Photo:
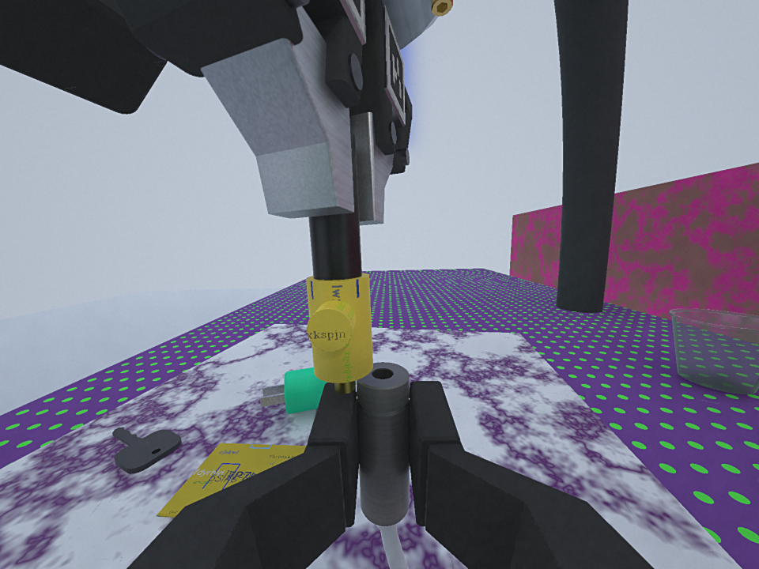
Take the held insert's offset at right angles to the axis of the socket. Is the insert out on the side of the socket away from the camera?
No
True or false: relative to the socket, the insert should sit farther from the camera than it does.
True
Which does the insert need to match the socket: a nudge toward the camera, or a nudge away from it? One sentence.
It needs a nudge away from the camera.
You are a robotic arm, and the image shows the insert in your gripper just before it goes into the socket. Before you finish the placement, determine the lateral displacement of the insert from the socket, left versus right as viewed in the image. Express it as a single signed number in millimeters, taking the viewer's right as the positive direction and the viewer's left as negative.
-9.5 mm
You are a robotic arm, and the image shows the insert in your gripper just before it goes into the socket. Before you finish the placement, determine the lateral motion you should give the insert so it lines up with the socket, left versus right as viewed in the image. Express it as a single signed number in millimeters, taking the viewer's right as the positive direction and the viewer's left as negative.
+9.5 mm
